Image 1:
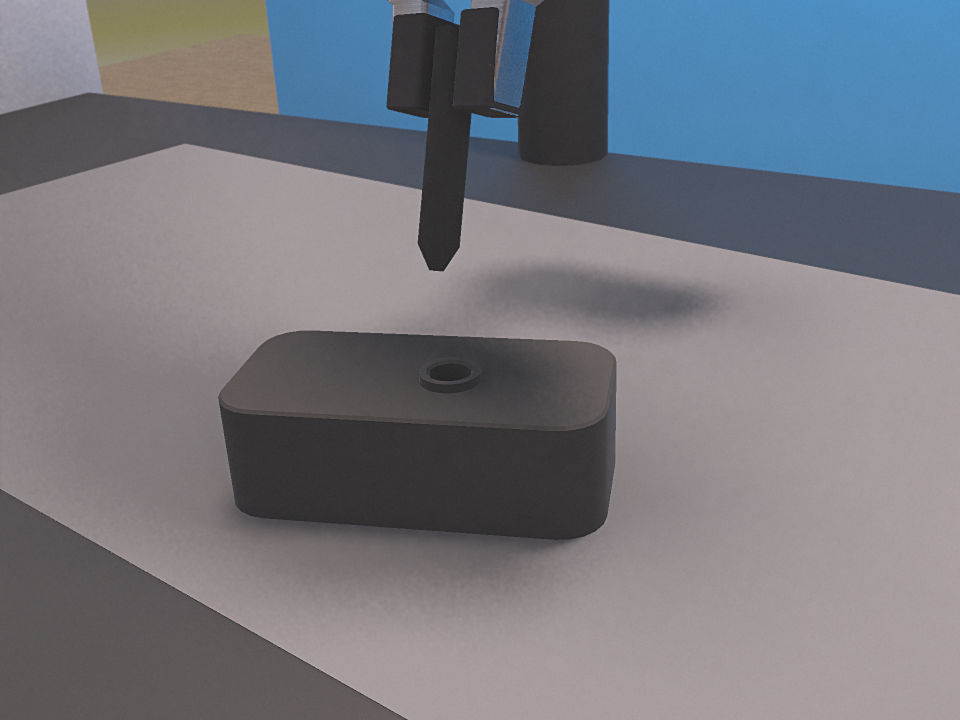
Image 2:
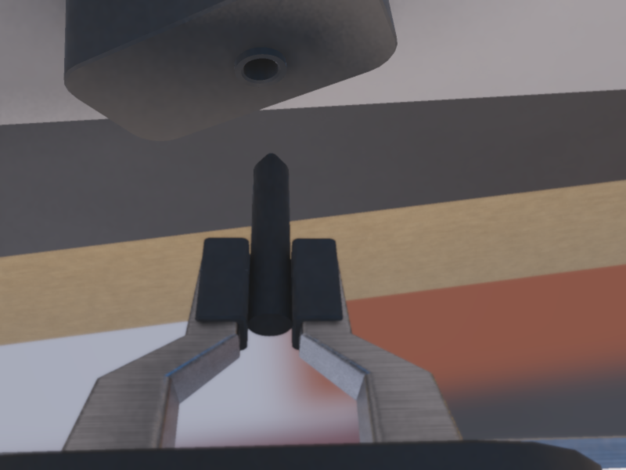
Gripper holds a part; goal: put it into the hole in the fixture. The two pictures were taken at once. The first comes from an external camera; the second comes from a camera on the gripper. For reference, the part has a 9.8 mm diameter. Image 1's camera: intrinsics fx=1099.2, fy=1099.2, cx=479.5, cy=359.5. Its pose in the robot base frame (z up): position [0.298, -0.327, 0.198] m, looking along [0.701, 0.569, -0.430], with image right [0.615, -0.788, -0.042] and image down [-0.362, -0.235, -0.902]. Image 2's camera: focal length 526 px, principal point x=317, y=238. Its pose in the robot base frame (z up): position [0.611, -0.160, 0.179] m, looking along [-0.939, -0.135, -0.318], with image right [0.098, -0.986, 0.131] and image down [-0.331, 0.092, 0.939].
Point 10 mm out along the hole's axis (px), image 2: x=264, y=100
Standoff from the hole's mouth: 27 mm
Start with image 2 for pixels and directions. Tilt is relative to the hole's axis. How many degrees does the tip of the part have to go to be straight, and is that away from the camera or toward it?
21°, toward the camera
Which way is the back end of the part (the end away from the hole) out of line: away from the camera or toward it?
Toward it
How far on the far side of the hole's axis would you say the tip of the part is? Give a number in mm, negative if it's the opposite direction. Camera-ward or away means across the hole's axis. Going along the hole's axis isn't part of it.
+3
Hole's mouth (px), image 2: x=261, y=71
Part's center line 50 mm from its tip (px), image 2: x=270, y=307
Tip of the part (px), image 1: x=436, y=270
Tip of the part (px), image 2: x=271, y=157
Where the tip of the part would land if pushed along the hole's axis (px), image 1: x=442, y=375
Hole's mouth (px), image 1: x=449, y=370
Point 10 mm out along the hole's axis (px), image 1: x=447, y=332
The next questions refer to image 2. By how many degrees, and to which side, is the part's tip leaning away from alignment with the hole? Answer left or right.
5 degrees, right
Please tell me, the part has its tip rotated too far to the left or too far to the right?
Too far to the right.
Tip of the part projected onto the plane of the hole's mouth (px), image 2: x=262, y=77
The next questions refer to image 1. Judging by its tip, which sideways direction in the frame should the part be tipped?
Right
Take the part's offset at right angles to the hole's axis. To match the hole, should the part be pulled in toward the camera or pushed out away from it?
Pushed out
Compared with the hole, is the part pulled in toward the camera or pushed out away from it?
Pulled in
